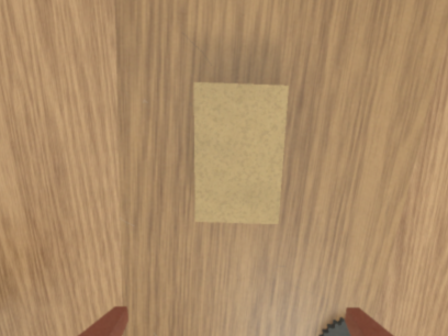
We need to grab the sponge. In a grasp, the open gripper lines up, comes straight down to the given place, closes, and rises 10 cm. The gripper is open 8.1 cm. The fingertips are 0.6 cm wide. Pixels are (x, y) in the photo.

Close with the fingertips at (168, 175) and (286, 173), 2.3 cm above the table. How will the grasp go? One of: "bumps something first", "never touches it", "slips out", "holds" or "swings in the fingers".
holds
